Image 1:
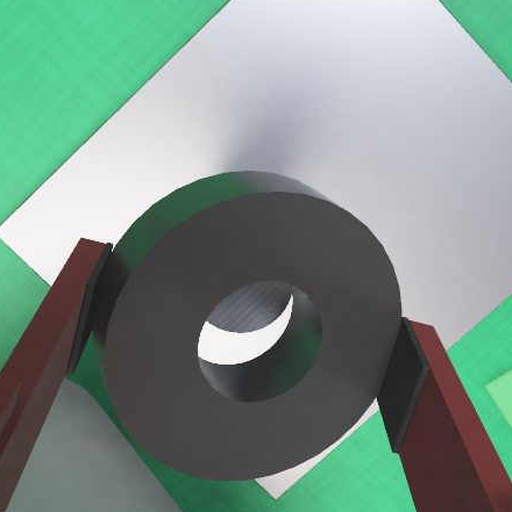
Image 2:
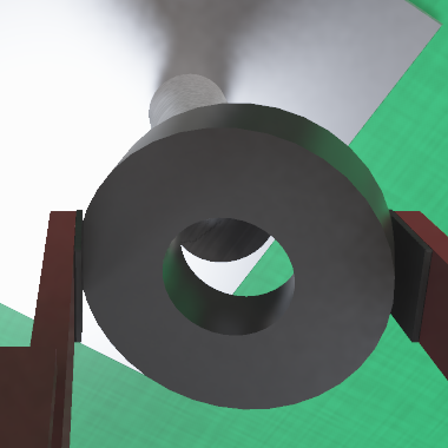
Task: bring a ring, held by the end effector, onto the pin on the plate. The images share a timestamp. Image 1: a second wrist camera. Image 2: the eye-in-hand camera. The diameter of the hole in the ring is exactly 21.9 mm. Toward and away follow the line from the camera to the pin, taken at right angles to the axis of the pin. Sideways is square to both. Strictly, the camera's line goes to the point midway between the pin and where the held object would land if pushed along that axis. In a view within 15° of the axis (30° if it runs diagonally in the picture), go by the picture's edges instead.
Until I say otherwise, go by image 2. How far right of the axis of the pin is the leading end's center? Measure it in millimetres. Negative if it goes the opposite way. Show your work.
Leading end at (239, 242), pin at (224, 215)
Gap along the axis ≈ 13.5 mm
Pushed straight on, it lands at (228, 211)
Its miss has a component of 4.8 px right
Scale that way ≈ 5.2 px/mm
Offset = 4.8 / 5.2 = 0.9 mm
Answer: 0.9
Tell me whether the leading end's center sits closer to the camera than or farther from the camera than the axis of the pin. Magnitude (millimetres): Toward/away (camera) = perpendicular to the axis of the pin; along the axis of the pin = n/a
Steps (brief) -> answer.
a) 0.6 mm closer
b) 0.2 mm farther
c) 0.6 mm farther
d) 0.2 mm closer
Image 2: leading end at (239, 242), pin at (224, 215)
Image 1: leading end at (236, 309), pin at (240, 283)
Let g be the gap along the axis, d the offset away from image 2's camera, and s the offset to the right in image 2
s ≈ 0.9 mm
In image 2 it looks 5.5 mm out along the axis: 0.45 g + 0.89 d - 0.01 s = 5.5
In image 1 it looks 4.7 mm out along the axis: 0.3 g - 0.95 d + 0.09 s = 4.7
Solving: g = 13.5 mm, d = -0.6 mm
Answer: a
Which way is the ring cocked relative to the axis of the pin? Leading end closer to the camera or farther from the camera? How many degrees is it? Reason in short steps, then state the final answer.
Leading end at (239, 242)
10 mm back along its center line: (230, 268)
If it were straight, that would be at (249, 269)
The difference has a component of 6.3 px closer to the camera
At about 5.15 px/mm, that's 6.3 / 5.15 = 1.2 mm
Its back end leans asin(1.2 / 10) = 7° that way, so its leading end points farther from the camera
Answer: 7° farther
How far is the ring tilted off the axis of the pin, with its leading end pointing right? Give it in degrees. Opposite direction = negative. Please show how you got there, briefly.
Leading end at (239, 242)
10 mm back along its center line: (230, 268)
If it were straight, that would be at (249, 269)
The difference has a component of 17.5 px left
At about 5.99 px/mm, that's 17.5 / 5.99 = 2.9 mm
Its back end leans asin(2.9 / 10) = 17° that way, so its leading end points right
Answer: 17
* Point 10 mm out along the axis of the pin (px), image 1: (240, 299)
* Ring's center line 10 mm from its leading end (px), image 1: (254, 332)
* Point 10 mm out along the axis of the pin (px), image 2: (232, 238)
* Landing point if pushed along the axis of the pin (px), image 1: (236, 286)
